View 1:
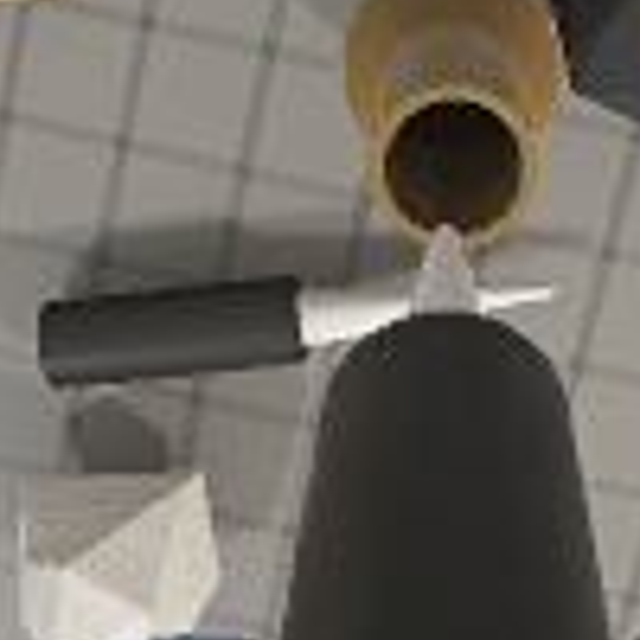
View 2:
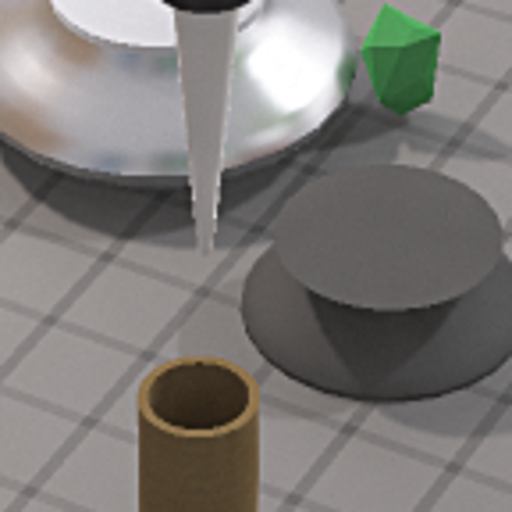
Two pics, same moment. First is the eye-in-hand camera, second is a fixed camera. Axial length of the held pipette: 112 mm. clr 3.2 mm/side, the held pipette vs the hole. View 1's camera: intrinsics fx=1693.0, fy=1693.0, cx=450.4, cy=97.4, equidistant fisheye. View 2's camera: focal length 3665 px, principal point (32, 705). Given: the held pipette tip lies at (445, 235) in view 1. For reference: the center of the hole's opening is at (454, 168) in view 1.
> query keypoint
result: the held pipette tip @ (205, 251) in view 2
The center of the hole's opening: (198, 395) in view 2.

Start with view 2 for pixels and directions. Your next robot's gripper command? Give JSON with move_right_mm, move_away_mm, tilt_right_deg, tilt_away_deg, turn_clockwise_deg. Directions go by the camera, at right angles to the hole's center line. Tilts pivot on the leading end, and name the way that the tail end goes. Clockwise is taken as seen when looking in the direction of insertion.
{"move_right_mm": -1.2, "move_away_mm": 0.4, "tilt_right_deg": 0, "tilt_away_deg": -1, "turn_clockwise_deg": 0}
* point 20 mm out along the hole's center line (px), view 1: (455, 207)
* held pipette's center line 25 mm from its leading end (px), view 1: (445, 307)
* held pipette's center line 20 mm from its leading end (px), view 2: (205, 156)
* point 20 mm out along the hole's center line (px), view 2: (198, 308)
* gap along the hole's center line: 32.7 mm
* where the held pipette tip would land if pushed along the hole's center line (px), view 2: (205, 397)
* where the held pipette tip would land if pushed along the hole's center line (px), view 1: (444, 168)

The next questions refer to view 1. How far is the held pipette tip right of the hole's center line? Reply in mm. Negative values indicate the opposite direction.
-1.2

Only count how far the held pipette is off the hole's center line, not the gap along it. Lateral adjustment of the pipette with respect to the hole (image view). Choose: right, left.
Right
